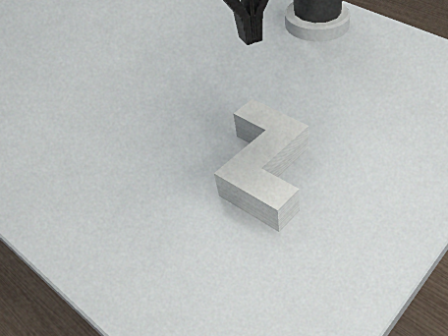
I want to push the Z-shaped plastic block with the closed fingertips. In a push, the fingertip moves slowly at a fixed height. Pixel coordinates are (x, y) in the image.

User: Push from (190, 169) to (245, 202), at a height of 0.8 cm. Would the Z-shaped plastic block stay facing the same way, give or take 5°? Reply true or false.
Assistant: false
